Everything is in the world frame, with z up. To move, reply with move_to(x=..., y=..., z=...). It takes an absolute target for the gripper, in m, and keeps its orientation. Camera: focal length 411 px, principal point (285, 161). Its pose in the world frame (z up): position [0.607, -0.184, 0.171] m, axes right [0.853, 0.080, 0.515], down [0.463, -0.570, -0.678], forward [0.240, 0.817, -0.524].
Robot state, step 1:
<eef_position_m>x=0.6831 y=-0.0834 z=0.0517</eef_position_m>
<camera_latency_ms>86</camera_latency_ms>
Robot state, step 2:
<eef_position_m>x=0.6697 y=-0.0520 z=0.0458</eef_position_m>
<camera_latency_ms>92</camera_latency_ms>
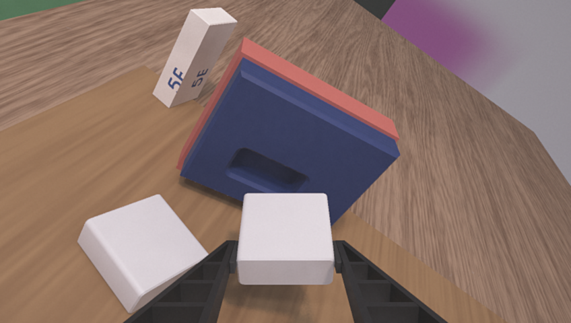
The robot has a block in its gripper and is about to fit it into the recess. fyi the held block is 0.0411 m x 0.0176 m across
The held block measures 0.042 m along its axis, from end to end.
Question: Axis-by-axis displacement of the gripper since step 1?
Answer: x=-0.0134 y=0.0314 z=-0.0059
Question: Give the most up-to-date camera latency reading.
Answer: 92 ms
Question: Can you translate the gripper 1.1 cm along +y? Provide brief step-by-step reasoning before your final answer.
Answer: Now at x=0.6697 y=-0.0520 z=0.0458
Move by x=0.0000 y=0.0110 z=0.0000
x: 0.6697 + 0.0000 = 0.6697
y: -0.0520 + 0.0110 = -0.0410
z: 0.0458 + 0.0000 = 0.0458
=> move_to(x=0.6697, y=-0.0410, z=0.0458)
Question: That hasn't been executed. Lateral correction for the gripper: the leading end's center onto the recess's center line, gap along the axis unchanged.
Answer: move_to(x=0.6643, y=-0.0525, z=0.0353)
